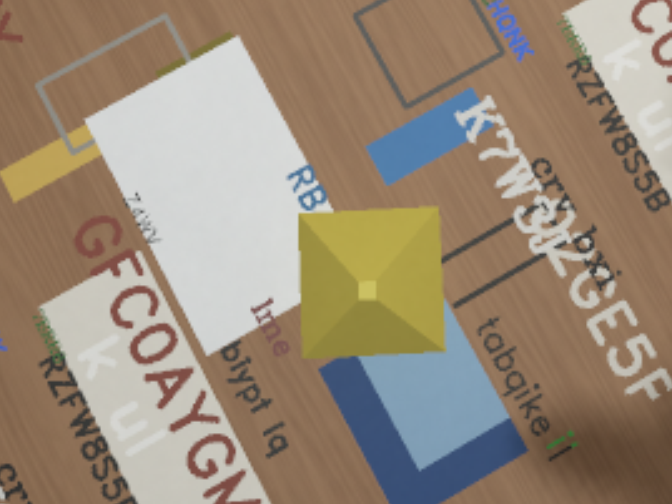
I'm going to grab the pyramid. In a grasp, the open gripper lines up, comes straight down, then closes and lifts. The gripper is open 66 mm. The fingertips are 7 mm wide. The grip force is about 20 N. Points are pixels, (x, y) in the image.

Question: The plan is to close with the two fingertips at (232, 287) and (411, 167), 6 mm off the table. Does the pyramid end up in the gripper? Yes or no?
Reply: No
